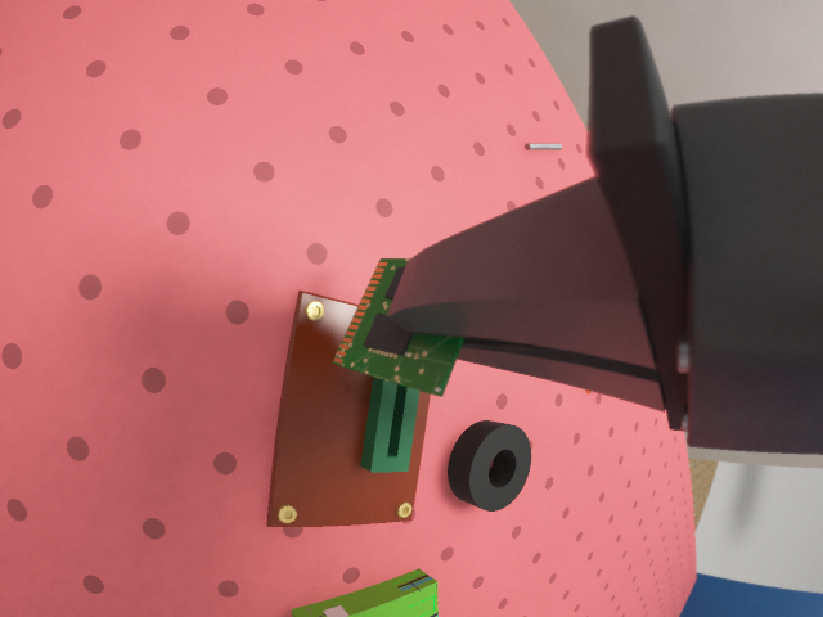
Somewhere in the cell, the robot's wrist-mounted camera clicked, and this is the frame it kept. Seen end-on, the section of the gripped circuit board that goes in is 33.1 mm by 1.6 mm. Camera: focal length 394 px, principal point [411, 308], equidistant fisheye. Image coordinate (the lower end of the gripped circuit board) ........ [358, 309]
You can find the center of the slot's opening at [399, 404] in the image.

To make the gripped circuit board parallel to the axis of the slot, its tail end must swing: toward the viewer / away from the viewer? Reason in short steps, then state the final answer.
Leading end at [358, 309]
10 mm back along its center line: [382, 313]
If it were straight, that would be at [375, 307]
The difference has a component of 8.3 px away from the viewer
At about 3.37 px/mm, that's 8.3 / 3.37 = 2.5 mm
Its tail end leans asin(2.5 / 10) = 14° that way, so its leading end points toward the viewer
So: toward
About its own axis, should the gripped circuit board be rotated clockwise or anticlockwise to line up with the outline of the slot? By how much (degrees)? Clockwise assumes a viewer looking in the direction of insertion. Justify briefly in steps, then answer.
Across its leading end, its midline runs from [333, 363] to [381, 259]
Matched to the slot, that would run from [345, 367] to [371, 253]
So it's rolled about 15° clockwise
So: 15° anticlockwise
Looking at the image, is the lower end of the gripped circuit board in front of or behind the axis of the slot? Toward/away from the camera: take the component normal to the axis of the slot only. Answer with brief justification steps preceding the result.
Leading end at [358, 309], slot at [399, 404]
Gap along the axis ≈ 8.7 mm
Pushed straight in, it lands at [345, 311]
Its miss has a component of 62.7 px toward the viewer
Scale that way ≈ 2.82 px/mm
Offset = 62.7 / 2.82 = 22.2 mm
So: in front
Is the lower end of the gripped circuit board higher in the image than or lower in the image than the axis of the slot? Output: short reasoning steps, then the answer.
Leading end at [358, 309], slot at [399, 404]
Gap along the axis ≈ 8.7 mm
Pushed straight in, it lands at [345, 311]
Its miss has a component of 87.4 px toward the top of the picture
Scale that way ≈ 3.22 px/mm
Offset = 87.4 / 3.22 = 27.1 mm
So: higher
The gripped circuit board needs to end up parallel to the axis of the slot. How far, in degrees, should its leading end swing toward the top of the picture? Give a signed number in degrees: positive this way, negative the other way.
-7
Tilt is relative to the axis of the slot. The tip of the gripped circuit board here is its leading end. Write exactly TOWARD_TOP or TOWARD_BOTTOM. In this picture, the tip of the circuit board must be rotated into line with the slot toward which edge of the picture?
TOWARD_BOTTOM
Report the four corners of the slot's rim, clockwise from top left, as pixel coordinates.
[402, 349], [412, 351], [397, 456], [387, 456]
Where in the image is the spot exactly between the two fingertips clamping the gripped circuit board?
[422, 310]
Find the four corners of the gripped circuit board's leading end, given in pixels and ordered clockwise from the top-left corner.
[380, 258], [383, 261], [335, 364], [331, 362]
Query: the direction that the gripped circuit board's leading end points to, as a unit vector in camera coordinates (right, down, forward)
[-0.74, -0.09, 0.67]
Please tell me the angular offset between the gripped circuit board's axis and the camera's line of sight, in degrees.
40
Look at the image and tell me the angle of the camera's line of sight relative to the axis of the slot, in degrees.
34
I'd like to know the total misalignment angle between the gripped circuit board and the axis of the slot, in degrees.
16
